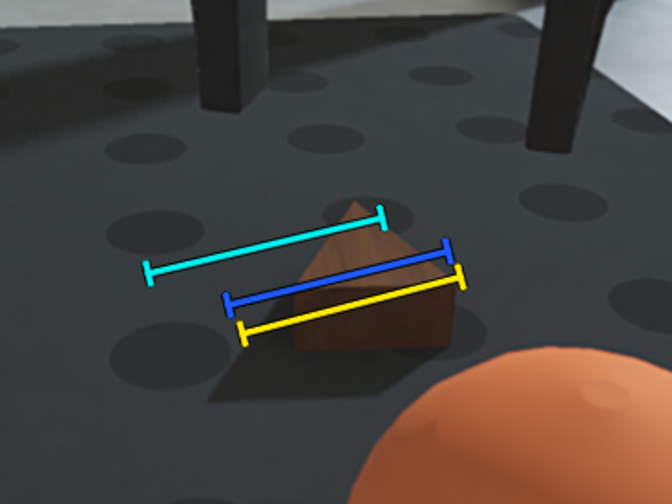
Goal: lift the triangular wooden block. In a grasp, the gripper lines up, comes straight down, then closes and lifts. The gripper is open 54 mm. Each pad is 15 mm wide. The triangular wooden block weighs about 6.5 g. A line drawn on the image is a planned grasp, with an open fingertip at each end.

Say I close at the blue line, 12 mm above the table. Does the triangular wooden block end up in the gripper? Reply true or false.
true
